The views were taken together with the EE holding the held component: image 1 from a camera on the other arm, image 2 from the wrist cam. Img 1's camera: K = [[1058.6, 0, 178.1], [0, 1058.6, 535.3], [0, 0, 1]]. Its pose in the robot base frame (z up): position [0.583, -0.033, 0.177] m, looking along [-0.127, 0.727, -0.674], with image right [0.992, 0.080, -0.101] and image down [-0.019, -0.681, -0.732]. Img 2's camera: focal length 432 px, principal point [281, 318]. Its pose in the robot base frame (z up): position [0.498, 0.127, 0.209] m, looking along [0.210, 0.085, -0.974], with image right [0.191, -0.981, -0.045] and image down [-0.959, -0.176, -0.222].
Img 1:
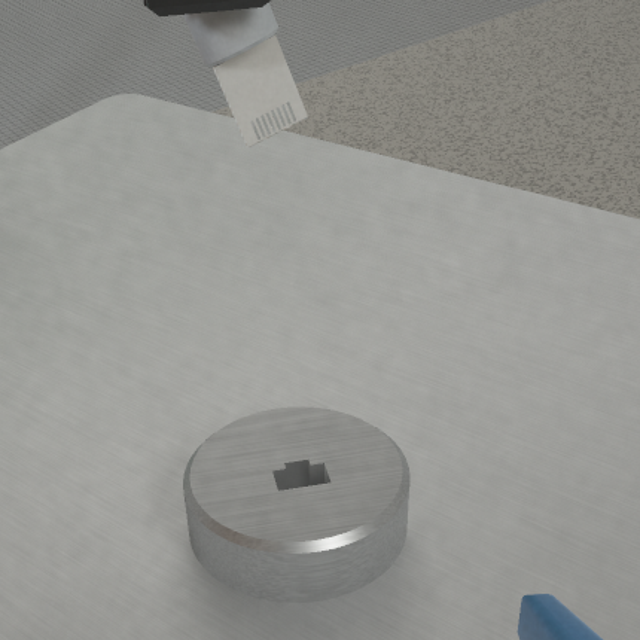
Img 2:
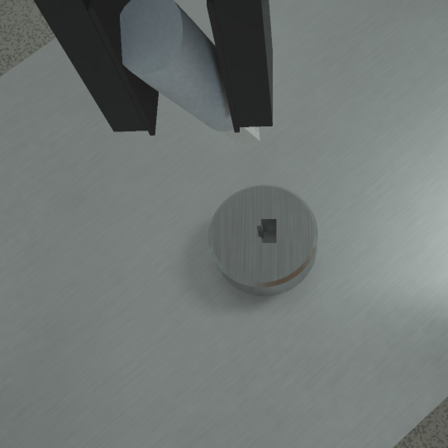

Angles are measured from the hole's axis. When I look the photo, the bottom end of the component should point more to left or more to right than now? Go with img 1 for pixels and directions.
left
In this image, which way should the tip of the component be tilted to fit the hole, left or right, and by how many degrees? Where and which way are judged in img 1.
Left, 21 degrees
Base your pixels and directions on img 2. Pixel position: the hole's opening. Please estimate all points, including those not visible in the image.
[268, 230]
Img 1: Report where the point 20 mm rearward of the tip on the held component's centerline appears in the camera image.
[230, 20]
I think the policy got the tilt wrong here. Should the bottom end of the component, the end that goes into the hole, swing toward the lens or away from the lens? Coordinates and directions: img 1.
away
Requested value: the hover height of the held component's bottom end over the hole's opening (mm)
82 mm
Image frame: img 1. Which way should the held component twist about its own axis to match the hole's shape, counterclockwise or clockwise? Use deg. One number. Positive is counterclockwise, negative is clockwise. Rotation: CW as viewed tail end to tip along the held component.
0
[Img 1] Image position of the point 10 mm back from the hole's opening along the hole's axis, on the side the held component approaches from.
[300, 442]
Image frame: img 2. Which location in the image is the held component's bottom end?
[248, 122]
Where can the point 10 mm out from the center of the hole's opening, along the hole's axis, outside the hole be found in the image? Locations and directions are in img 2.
[267, 221]
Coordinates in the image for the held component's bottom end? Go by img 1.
[276, 130]
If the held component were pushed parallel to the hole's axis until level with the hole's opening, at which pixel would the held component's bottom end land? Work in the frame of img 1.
[289, 478]
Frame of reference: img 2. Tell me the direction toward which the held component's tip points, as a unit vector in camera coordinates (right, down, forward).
[0.29, -0.11, 0.95]
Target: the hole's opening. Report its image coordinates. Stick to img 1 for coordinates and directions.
[301, 476]
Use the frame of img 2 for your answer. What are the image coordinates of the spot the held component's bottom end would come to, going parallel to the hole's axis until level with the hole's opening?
[268, 236]
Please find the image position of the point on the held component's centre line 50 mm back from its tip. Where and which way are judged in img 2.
[148, 34]
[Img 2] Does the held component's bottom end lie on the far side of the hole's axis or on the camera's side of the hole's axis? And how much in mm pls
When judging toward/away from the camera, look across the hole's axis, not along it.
Camera's side, 3 mm
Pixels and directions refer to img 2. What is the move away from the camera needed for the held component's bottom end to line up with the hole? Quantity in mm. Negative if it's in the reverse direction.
3
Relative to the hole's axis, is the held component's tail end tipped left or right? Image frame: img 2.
Left
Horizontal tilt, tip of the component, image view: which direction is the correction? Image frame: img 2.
Left
